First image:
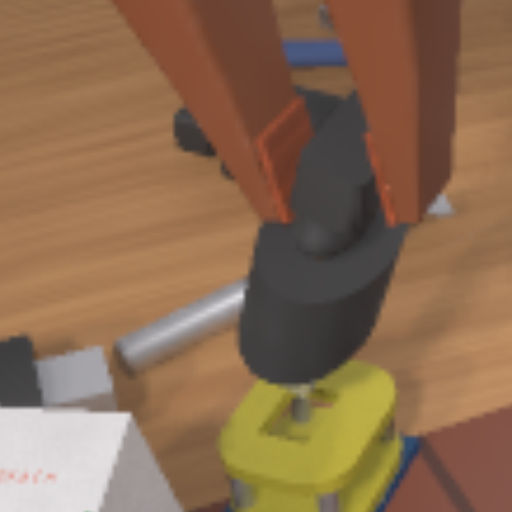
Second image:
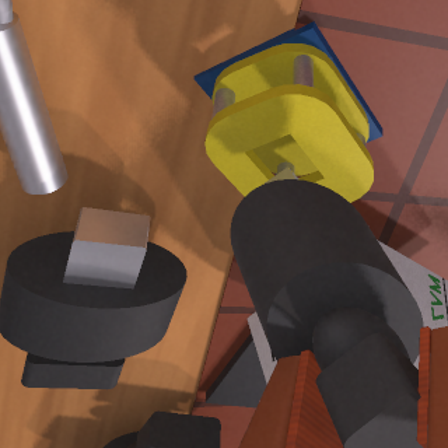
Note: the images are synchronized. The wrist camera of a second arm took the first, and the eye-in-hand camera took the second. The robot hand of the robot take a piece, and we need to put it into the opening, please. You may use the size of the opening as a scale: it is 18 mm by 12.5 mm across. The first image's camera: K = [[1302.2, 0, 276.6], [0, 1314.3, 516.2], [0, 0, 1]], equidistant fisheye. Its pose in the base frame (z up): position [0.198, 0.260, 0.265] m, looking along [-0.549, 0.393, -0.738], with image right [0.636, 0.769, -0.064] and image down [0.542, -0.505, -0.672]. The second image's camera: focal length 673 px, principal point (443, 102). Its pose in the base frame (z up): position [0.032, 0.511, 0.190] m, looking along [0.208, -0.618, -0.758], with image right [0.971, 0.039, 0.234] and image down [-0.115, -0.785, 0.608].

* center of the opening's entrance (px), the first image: (299, 412)
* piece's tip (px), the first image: (298, 361)
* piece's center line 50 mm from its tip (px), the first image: (343, 196)
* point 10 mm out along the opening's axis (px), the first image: (294, 378)
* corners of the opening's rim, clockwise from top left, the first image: (292, 382), (341, 393), (307, 444), (257, 432)
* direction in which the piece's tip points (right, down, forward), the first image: [-0.16, 0.54, 0.82]
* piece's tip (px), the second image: (284, 202)
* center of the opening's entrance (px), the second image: (285, 165)
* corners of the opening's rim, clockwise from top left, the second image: (244, 152), (290, 133), (324, 178), (281, 195)
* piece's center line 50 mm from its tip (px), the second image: (370, 368)
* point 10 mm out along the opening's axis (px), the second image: (285, 195)
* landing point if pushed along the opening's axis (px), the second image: (285, 160)
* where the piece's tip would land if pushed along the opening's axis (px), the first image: (305, 409)
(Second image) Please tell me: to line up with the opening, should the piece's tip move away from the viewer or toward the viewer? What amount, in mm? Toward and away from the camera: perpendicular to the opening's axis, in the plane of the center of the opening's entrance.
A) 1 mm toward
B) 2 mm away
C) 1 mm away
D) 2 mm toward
B
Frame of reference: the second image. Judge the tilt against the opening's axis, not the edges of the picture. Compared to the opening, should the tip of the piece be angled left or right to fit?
Right.
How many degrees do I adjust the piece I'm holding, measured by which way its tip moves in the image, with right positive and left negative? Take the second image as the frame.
18°
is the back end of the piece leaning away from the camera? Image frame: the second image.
no
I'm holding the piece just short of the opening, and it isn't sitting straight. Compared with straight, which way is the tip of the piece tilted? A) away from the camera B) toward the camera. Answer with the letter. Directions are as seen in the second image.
A
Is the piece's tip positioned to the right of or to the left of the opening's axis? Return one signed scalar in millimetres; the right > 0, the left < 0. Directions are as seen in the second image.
0
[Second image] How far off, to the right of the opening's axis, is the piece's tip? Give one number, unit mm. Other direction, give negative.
0
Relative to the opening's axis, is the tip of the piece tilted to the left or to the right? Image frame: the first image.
left
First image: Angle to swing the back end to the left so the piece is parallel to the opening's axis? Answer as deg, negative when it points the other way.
16
